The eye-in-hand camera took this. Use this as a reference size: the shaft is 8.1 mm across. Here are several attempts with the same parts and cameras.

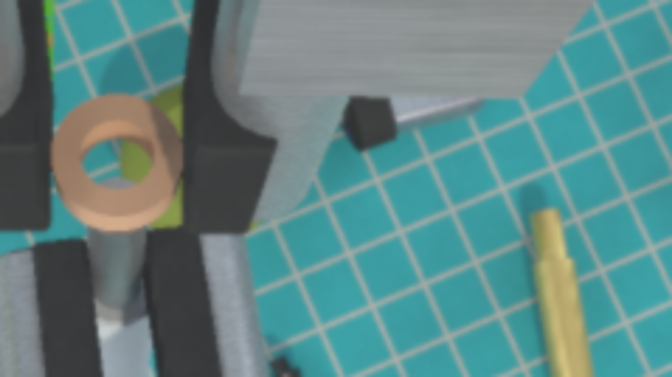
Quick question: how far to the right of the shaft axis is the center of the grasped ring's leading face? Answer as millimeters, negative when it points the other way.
0.0
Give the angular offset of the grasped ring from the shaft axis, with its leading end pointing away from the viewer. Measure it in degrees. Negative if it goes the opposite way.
0
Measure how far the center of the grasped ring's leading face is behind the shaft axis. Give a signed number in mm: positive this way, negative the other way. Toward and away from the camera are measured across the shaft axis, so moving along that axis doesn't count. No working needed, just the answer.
0.0

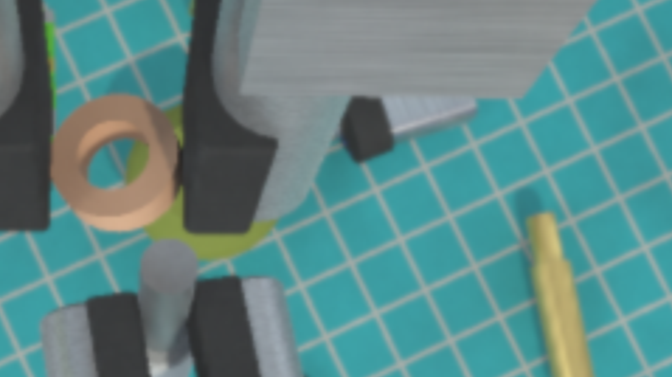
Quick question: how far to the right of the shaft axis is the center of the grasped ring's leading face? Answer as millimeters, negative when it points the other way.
-6.9
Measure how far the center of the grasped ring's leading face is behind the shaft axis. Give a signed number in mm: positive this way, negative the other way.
+3.3

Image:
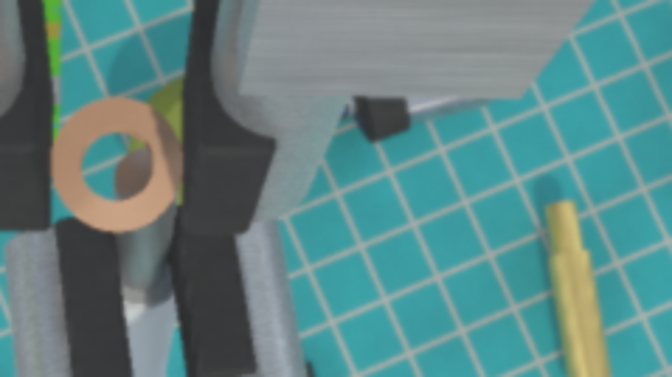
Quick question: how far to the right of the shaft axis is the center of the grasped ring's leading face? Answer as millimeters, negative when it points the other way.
-3.6
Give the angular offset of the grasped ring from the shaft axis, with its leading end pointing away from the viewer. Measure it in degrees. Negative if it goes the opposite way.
+17
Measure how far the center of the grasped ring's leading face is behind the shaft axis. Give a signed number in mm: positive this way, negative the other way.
-0.2

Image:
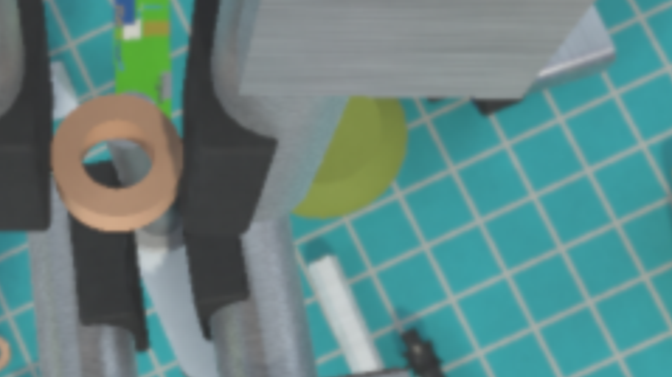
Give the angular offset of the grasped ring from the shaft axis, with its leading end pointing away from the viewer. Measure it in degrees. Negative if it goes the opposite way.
+3
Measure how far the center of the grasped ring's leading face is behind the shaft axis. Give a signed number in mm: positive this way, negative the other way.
-12.0

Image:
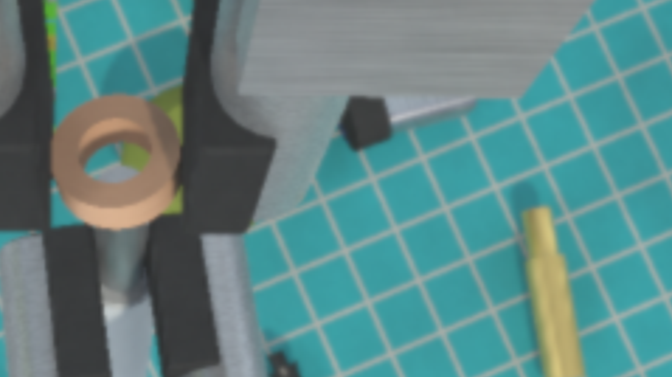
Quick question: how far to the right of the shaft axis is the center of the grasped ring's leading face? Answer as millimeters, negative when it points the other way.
-0.3
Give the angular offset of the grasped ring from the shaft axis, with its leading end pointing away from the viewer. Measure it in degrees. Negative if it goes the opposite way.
-8
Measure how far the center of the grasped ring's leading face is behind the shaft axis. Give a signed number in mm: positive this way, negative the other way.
-6.3

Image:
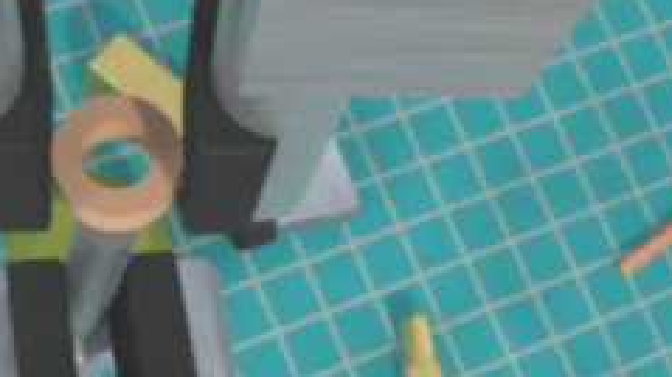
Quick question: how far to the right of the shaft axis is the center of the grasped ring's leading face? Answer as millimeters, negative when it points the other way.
-0.9
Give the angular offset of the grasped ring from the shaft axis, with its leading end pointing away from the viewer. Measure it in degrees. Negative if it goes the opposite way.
+8
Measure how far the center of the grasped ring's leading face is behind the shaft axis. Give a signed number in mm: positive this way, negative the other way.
+1.5

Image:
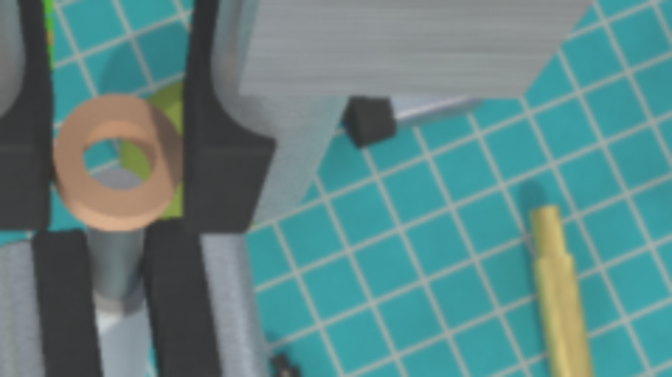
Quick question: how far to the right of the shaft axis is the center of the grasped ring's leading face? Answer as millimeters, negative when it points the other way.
-0.1
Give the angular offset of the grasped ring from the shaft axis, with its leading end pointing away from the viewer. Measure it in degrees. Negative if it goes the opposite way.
+1
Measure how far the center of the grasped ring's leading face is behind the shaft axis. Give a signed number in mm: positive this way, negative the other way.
-1.3

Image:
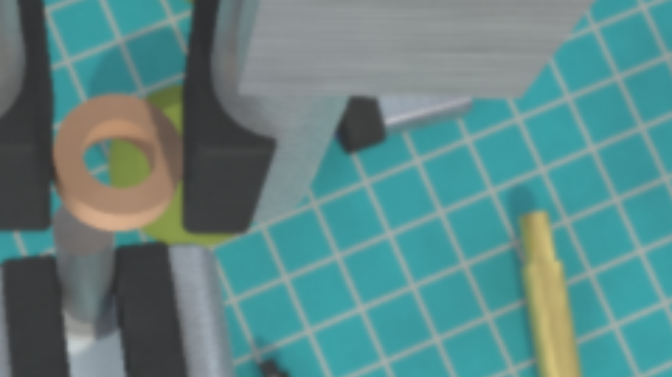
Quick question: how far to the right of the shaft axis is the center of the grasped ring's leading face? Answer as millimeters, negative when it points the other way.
+4.1
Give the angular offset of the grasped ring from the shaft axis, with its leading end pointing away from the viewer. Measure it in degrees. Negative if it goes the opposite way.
-1
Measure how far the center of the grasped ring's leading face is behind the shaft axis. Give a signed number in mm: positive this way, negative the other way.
+2.1
